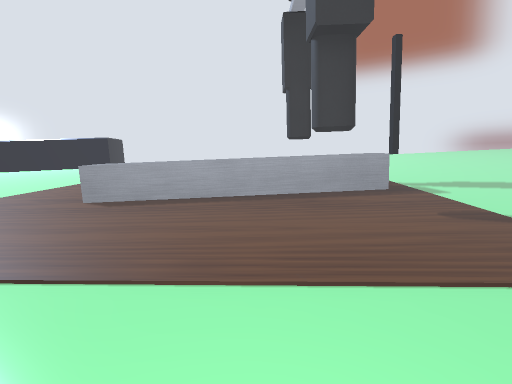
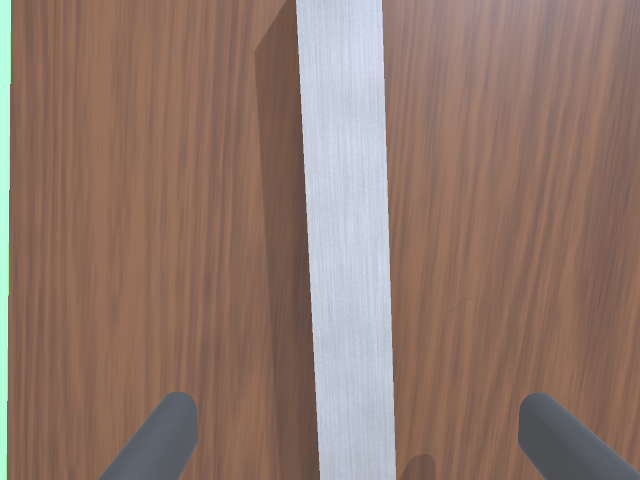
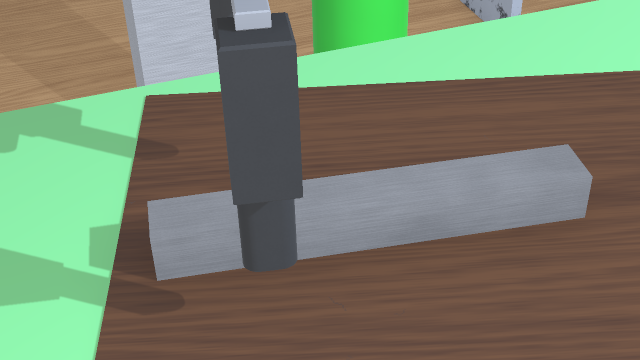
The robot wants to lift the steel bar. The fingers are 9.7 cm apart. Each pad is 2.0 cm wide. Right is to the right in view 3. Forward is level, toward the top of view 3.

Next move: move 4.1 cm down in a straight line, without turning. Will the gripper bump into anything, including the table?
Yes
